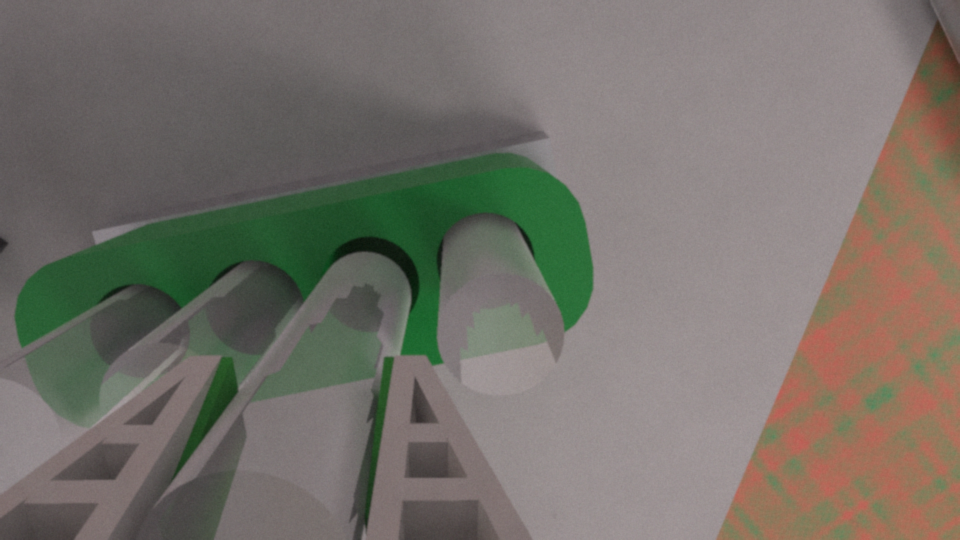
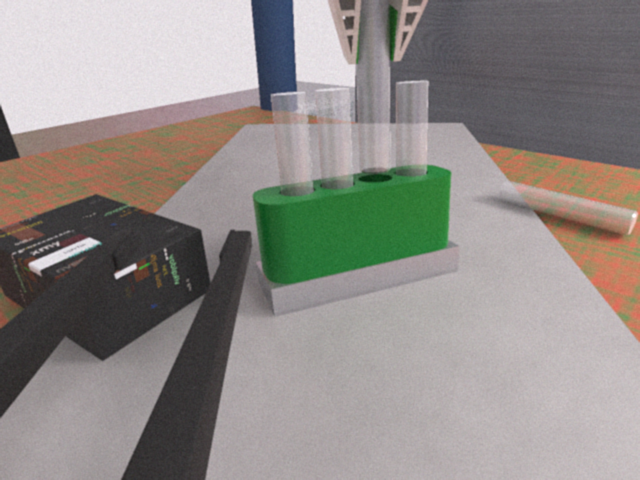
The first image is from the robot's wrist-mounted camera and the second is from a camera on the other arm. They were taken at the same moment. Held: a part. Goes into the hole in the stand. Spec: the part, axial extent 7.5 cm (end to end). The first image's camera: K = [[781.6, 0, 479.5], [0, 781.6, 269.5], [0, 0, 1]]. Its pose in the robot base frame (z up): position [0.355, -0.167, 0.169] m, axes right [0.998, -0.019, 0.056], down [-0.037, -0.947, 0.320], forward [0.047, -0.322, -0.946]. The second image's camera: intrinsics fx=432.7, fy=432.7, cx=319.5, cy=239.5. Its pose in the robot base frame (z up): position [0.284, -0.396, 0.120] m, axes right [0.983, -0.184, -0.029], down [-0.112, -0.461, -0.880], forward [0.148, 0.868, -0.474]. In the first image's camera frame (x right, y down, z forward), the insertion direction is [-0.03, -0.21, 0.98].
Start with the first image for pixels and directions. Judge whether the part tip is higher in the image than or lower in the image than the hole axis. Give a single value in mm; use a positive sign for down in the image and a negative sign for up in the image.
0.7

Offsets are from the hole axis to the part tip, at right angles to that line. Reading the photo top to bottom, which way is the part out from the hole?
Toward the bottom

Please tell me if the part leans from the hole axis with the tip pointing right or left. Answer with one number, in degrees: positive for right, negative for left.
0
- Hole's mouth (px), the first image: [370, 284]
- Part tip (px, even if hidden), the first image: [366, 294]
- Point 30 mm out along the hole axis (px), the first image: [345, 339]
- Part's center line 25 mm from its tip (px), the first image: [345, 342]
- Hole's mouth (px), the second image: [375, 178]
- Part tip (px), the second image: [375, 170]
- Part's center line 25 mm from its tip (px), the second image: [373, 115]
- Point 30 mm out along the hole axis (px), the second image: [373, 112]
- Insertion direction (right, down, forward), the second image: [0.07, 0.92, 0.37]
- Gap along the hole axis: 3.8 mm
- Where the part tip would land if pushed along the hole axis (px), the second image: [375, 178]
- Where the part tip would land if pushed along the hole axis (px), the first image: [368, 289]

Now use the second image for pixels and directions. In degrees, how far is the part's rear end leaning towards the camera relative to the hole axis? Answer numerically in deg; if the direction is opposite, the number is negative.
0

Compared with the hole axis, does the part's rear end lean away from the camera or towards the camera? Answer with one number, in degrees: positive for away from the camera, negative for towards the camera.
0
